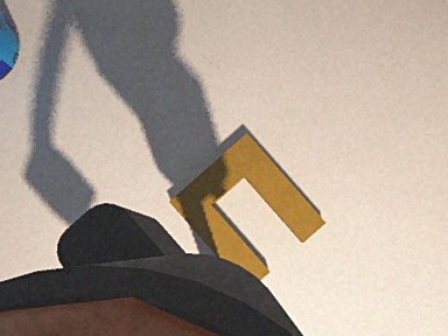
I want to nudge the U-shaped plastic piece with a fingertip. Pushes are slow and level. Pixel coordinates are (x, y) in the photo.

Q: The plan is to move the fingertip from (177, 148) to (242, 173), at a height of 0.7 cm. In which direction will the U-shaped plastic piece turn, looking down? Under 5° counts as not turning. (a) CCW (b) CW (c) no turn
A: b
